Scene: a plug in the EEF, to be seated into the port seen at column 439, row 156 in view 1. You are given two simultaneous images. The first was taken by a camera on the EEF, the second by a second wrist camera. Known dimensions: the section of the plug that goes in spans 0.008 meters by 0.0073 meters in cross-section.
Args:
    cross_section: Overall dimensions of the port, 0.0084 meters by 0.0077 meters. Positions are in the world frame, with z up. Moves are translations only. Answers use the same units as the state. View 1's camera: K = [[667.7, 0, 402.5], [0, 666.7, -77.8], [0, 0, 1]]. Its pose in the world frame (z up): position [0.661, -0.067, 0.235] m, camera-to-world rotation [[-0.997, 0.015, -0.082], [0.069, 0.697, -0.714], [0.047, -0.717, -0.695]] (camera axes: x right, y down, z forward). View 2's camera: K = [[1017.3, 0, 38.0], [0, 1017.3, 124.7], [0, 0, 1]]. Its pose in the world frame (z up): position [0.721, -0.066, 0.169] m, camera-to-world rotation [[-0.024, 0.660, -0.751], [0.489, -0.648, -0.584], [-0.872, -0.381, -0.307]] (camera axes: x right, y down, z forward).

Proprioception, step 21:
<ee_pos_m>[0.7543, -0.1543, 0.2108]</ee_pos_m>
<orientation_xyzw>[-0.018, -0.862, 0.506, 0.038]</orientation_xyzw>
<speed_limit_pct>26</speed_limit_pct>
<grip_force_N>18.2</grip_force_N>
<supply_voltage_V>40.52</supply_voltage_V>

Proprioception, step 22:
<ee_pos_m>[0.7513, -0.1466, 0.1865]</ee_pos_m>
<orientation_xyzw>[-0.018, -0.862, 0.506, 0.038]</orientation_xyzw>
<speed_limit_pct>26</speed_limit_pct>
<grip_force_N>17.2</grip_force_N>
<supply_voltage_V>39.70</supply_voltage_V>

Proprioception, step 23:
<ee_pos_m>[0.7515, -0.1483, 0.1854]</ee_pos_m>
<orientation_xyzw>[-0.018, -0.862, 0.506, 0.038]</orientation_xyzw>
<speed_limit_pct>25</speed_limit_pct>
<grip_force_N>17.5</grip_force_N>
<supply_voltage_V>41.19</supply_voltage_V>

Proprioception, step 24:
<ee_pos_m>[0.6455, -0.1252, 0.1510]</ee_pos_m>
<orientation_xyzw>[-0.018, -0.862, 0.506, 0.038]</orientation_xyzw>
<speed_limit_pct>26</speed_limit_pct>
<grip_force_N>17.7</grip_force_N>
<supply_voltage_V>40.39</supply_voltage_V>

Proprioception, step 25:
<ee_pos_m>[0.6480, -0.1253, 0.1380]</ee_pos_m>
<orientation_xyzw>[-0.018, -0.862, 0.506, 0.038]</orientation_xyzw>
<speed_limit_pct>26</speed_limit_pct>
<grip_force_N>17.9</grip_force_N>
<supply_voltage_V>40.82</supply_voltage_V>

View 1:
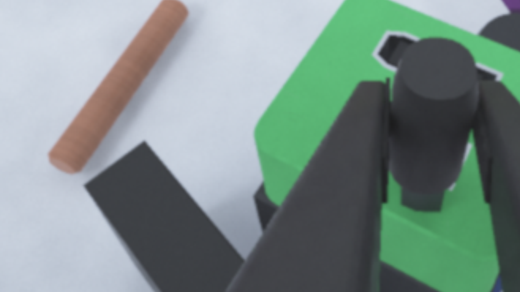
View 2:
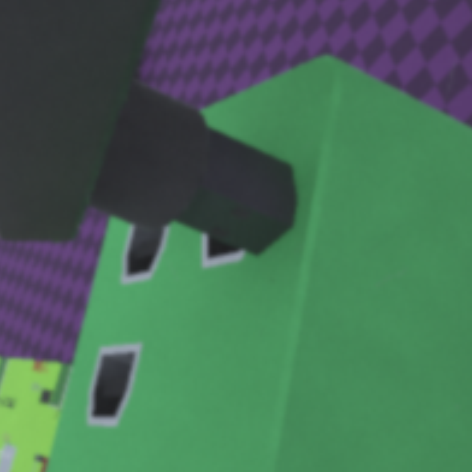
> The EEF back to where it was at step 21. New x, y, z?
[0.7543, -0.1543, 0.2108]

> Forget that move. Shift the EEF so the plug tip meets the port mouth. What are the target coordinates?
[0.6437, -0.1319, 0.1379]

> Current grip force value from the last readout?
17.9 N
